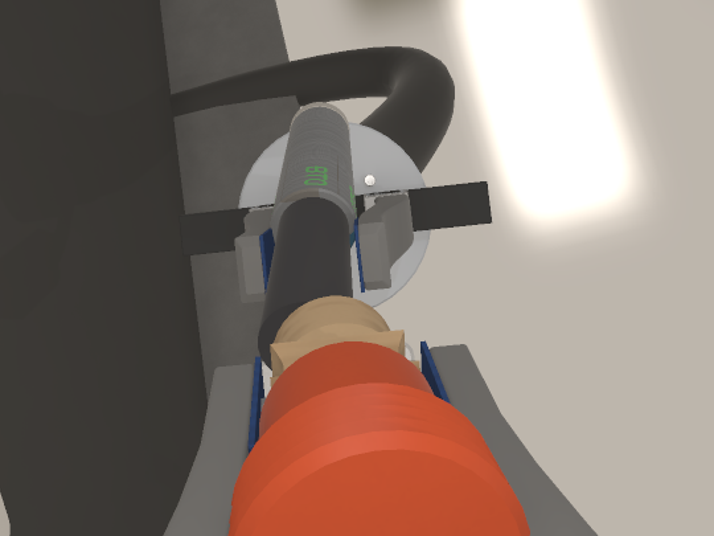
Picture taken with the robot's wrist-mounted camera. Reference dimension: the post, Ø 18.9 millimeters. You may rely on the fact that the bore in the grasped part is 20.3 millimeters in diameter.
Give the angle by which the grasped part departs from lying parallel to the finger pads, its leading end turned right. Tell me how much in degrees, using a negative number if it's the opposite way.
-2

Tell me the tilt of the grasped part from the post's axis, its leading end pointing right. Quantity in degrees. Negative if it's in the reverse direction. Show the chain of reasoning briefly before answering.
Leading end at (333, 354)
30 mm back along its center line: (357, 461)
If it were straight, that would be at (334, 500)
The difference has a component of 21.3 px right
At about 7.26 px/mm, that's 21.3 / 7.26 = 2.9 mm
Its rear end leans asin(2.9 / 30) = 6° that way, so its leading end points left
Answer: -6

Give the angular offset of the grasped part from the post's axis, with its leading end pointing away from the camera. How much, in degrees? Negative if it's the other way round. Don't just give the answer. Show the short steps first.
If it were straight, the grasped part would be seen about 39° from end-on
It's seen about 28° from end-on
Its rear end leans 39 - 28 = 11° towards the camera, so its leading end points away from the camera
Answer: 11
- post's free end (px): (306, 343)
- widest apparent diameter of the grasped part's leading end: 123 px
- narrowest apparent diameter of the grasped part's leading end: 114 px
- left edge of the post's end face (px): (257, 342)
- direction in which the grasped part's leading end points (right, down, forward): [-0.10, -0.12, 0.99]
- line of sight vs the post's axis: 39°
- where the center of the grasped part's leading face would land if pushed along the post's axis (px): (333, 344)
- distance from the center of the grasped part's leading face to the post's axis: 5.2 mm
